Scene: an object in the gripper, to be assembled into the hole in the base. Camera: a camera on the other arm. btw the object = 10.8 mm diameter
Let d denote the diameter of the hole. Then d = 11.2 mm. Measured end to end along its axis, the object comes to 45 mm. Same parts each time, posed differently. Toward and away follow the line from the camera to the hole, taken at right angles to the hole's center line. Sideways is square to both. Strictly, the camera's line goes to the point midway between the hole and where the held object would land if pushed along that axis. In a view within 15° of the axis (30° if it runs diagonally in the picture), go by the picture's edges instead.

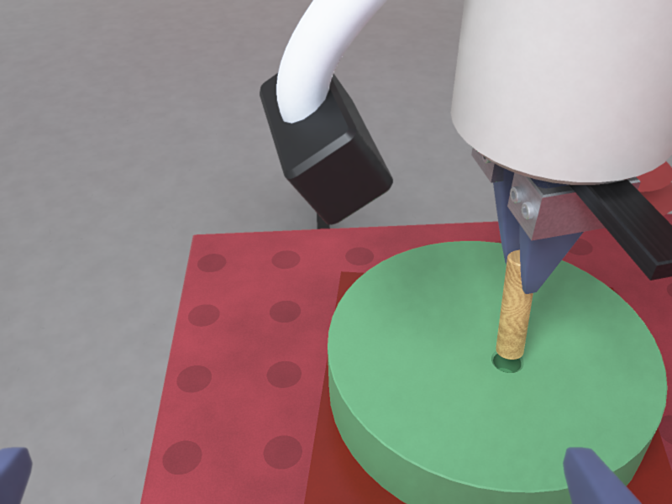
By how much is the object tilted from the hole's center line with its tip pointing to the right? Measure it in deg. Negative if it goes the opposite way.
3
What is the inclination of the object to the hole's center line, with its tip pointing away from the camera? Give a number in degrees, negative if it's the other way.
-6
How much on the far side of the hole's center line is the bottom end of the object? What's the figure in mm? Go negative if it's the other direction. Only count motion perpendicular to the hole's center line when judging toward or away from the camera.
0
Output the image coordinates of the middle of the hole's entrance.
(507, 360)

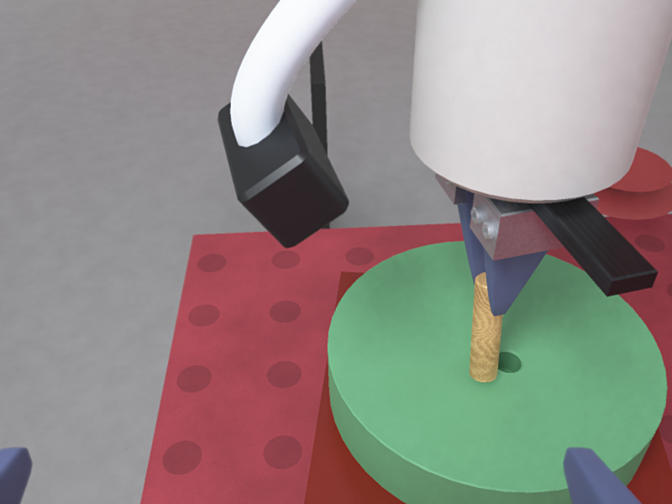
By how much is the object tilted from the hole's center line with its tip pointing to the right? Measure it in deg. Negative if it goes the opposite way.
5
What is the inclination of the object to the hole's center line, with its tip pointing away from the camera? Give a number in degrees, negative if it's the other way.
-7
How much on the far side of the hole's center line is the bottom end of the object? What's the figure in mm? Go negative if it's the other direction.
-11
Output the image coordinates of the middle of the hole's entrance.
(507, 360)

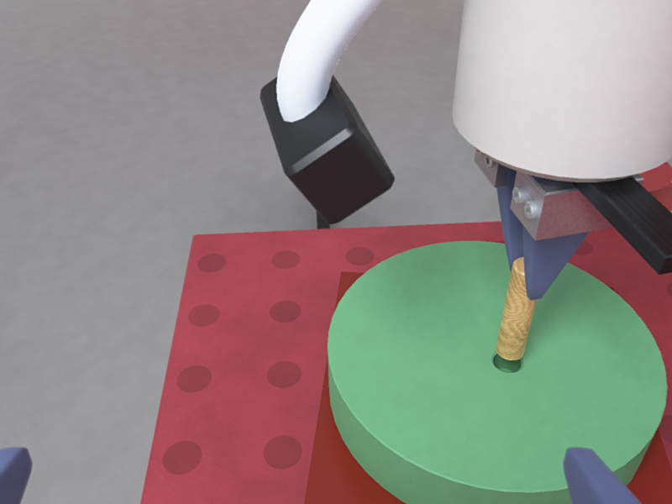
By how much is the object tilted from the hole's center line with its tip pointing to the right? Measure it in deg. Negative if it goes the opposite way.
0
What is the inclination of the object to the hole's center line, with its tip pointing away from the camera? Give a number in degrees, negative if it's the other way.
0
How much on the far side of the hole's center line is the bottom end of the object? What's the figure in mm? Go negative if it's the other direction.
0
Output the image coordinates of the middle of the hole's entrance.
(507, 360)

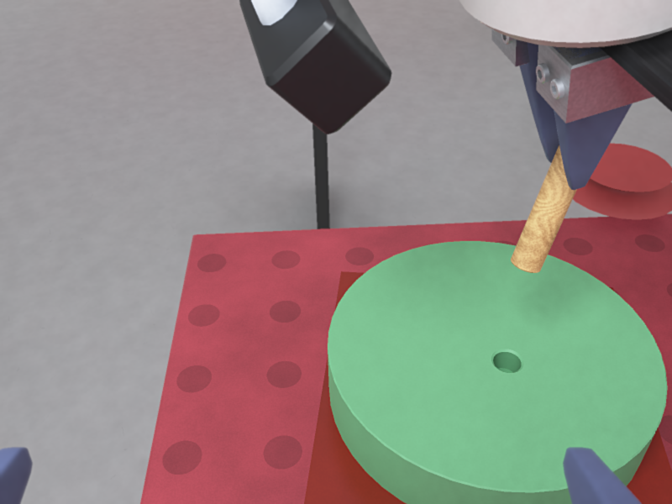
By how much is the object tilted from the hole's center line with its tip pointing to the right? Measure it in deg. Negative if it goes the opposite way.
-10
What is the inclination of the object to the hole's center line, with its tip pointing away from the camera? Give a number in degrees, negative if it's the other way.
-18
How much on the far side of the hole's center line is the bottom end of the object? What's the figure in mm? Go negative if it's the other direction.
-2
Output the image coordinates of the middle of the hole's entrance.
(507, 360)

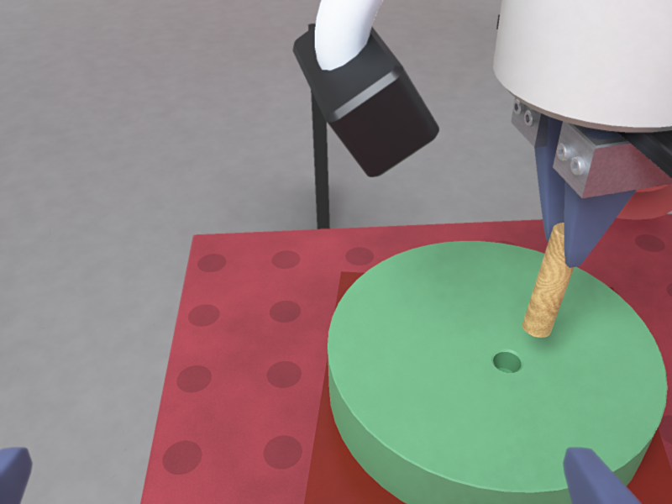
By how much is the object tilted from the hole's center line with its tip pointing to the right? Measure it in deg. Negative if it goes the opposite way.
-4
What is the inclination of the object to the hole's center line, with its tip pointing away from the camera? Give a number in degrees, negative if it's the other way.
-7
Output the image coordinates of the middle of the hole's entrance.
(507, 360)

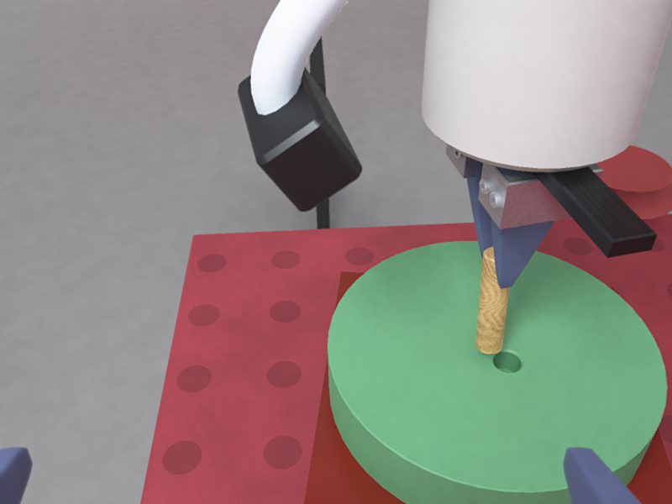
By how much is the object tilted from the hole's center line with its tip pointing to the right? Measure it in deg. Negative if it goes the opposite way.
4
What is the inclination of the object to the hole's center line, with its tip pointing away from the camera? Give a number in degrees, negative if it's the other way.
-6
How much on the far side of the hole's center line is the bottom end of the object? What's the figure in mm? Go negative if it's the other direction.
2
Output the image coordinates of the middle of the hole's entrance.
(507, 360)

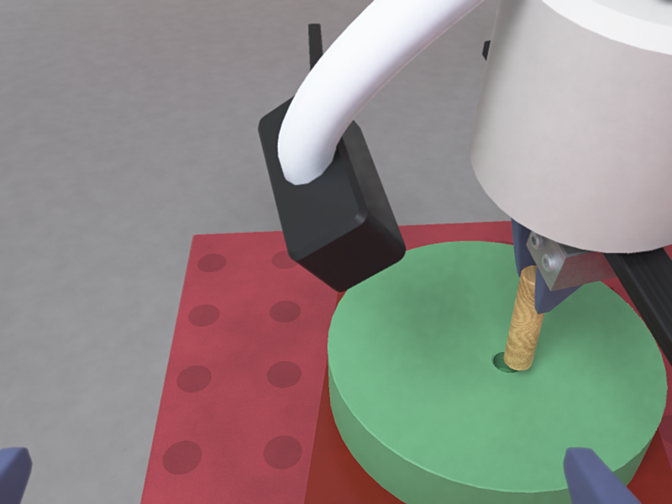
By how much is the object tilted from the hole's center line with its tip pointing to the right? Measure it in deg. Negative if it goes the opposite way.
0
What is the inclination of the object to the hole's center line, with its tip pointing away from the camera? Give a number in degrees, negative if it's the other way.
0
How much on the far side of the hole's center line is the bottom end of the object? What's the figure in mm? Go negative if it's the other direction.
-5
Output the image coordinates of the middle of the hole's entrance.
(507, 360)
